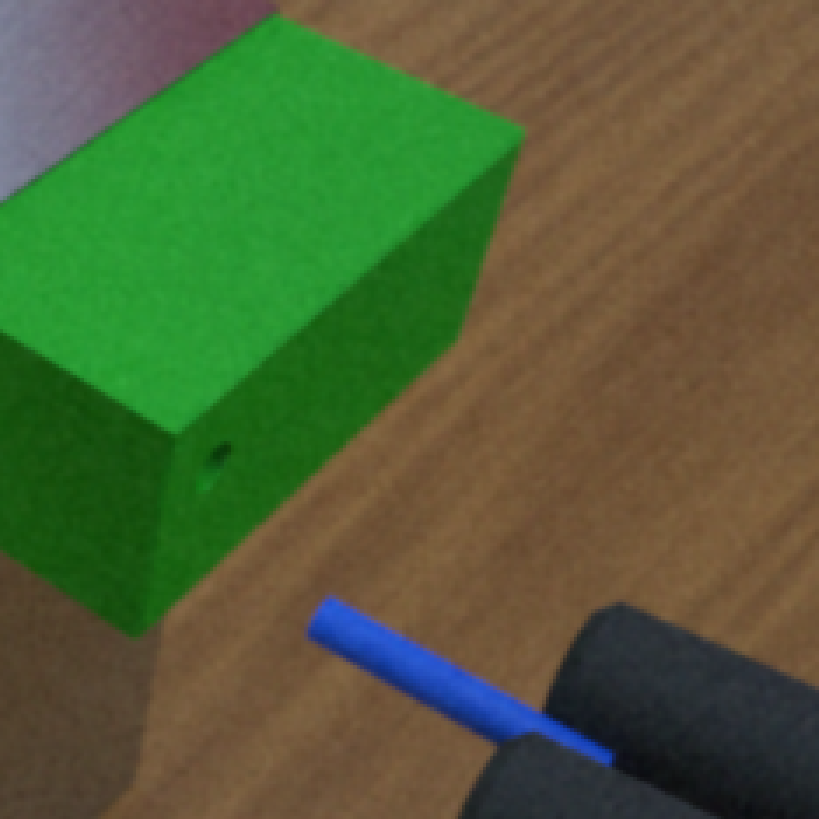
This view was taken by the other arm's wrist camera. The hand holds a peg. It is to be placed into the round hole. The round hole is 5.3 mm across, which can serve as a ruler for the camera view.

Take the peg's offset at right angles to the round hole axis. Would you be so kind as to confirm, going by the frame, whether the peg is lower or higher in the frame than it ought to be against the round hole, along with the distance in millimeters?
Lower, 6.8 mm

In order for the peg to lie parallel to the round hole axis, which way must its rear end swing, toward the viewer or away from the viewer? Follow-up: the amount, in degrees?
Toward, 3 deg

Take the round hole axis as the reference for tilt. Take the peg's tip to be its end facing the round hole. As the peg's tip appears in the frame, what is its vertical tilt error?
Tip tilted down

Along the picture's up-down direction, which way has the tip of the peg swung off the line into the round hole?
Downward
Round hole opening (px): (213, 467)
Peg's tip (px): (319, 617)
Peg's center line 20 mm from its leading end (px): (515, 727)
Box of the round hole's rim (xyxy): [196, 443, 229, 491]
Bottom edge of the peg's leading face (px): (307, 637)
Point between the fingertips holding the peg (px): (520, 745)
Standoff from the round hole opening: 16.8 mm
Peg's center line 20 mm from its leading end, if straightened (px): (508, 736)
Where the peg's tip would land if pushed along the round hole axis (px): (175, 527)
